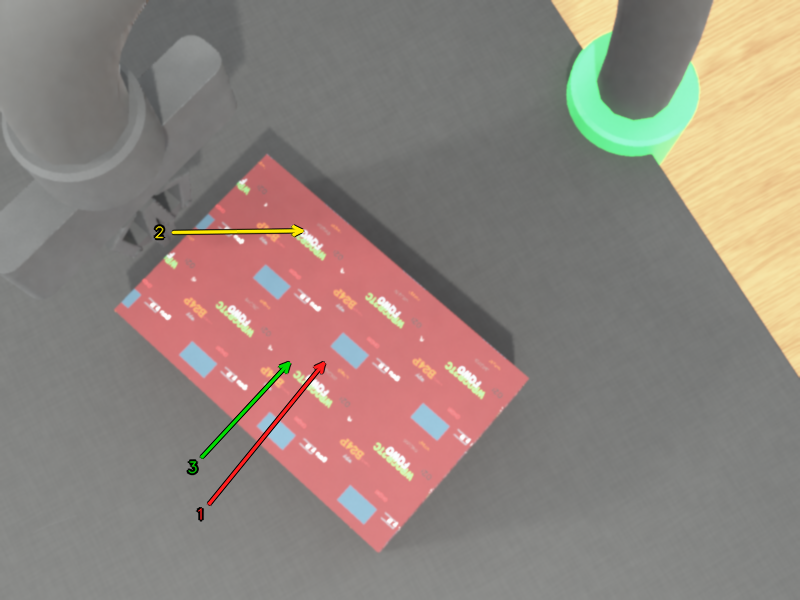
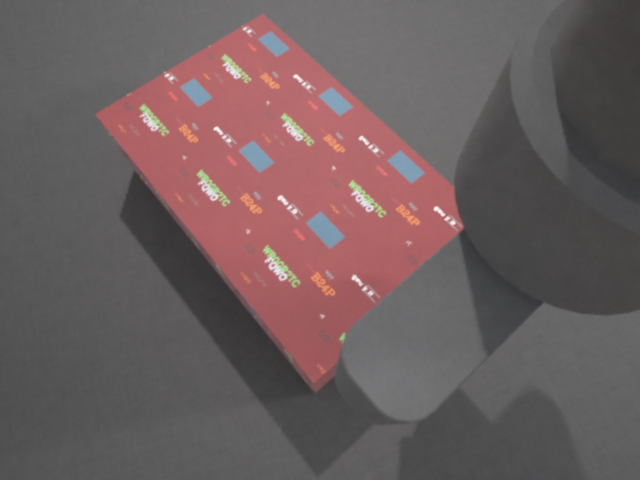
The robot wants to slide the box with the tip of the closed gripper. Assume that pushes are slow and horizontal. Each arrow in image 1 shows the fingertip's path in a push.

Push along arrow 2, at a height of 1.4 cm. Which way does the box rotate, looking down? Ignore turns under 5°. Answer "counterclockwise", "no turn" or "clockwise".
clockwise
